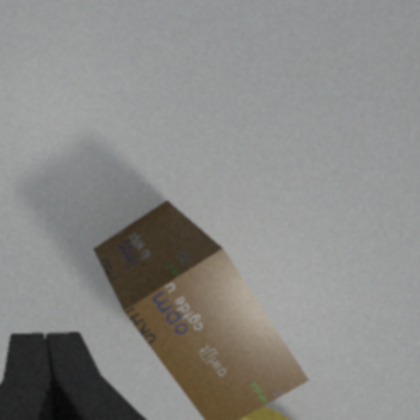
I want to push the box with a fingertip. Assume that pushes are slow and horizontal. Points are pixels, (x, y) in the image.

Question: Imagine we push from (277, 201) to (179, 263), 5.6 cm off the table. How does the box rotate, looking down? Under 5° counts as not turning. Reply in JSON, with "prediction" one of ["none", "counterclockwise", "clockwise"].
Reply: {"prediction": "counterclockwise"}
